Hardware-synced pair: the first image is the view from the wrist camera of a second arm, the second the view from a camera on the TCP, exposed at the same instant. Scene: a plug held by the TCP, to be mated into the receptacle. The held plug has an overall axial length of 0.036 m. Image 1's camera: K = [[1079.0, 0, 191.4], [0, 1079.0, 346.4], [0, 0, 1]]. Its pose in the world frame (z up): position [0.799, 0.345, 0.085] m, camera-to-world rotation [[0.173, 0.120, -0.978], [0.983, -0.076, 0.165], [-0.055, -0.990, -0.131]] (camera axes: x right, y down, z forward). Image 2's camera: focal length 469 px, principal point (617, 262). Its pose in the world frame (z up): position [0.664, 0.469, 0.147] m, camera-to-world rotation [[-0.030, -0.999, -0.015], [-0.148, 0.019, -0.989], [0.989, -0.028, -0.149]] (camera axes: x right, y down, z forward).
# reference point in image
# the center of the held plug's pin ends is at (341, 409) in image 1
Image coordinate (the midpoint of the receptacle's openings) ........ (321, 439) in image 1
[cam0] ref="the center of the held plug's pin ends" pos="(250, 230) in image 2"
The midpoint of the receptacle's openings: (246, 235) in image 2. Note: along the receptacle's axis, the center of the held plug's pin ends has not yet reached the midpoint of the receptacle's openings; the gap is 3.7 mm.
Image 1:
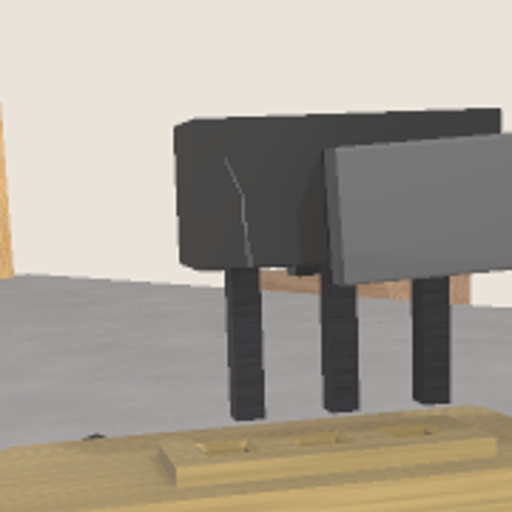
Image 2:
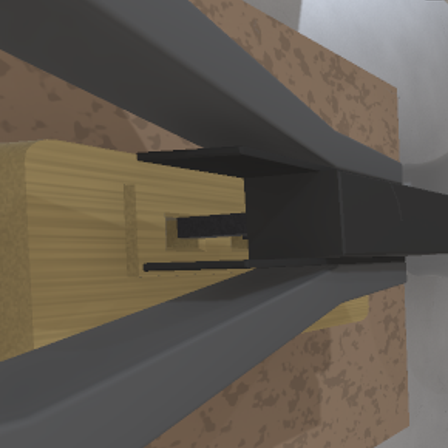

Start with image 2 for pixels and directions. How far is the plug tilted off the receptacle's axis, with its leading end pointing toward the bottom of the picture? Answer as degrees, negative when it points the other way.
+1.2
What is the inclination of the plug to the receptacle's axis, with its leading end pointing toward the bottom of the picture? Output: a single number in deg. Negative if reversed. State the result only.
+1.2
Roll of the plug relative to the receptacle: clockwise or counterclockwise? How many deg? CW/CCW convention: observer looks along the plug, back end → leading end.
0.5° counterclockwise
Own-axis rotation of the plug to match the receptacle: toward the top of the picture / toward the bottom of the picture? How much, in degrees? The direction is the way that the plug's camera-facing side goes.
0.5° up
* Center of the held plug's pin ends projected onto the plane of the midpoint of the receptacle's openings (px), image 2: (234, 231)
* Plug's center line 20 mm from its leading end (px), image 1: (337, 249)
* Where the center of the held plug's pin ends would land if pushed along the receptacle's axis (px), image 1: (342, 438)
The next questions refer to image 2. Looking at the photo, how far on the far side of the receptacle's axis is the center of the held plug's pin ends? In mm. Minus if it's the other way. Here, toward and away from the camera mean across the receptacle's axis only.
-2.5
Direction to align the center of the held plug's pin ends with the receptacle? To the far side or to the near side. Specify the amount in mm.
2.5 mm to the far side
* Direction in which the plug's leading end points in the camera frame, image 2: [-0.99, 0.05, 0.15]
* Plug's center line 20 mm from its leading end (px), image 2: (338, 225)
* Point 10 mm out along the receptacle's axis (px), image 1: (318, 360)
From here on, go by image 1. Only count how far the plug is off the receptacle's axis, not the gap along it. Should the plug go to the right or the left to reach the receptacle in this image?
The left
